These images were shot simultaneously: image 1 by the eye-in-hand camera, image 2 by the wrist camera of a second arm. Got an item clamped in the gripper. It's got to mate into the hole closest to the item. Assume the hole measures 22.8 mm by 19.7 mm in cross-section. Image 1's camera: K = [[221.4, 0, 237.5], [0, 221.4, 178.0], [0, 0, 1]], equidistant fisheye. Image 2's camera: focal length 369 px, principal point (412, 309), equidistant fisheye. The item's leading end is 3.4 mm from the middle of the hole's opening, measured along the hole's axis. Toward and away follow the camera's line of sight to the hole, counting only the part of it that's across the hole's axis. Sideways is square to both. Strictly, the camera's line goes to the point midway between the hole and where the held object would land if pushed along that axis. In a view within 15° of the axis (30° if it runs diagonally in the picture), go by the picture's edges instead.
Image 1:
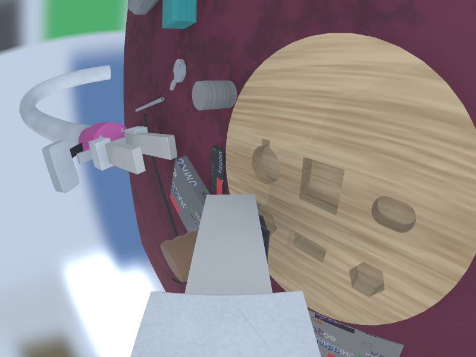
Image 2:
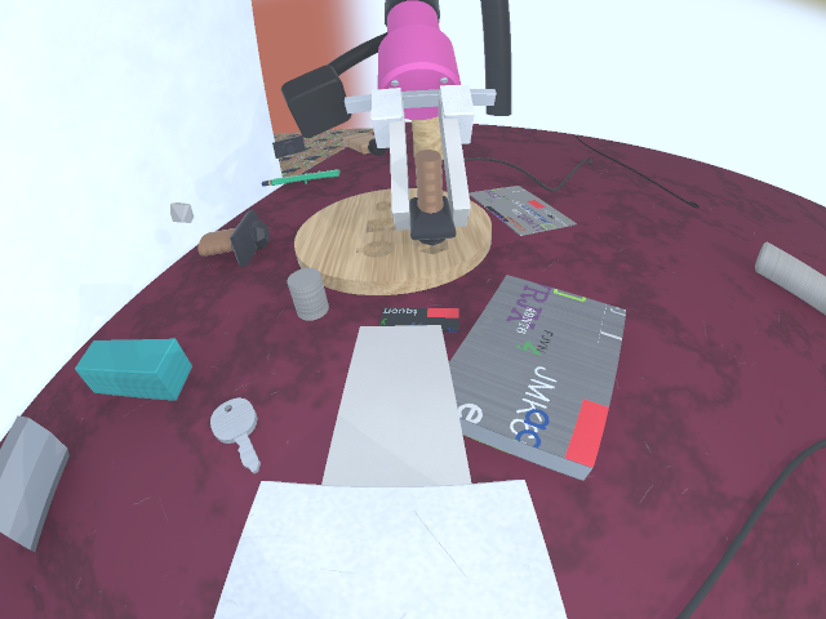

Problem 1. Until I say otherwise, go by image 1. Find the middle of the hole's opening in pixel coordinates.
(262, 220)

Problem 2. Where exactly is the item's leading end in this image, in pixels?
(258, 222)

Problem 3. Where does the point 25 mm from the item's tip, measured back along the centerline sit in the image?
(222, 239)

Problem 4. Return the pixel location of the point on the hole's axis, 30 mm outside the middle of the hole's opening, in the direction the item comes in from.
(220, 240)

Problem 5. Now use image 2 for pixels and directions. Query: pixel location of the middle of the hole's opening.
(432, 245)

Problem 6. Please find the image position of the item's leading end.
(432, 240)

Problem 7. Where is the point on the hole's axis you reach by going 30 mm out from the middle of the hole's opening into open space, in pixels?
(430, 200)

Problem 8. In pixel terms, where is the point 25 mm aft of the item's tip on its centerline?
(430, 203)

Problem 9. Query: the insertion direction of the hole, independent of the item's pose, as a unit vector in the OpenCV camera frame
[0.06, 0.77, 0.64]

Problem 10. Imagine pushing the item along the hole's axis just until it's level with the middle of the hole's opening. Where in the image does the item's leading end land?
(432, 245)

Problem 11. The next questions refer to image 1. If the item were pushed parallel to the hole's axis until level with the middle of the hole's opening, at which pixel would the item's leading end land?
(262, 220)

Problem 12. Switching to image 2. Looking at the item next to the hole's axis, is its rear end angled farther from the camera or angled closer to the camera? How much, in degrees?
0°

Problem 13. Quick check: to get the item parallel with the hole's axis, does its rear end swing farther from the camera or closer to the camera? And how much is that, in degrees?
0°
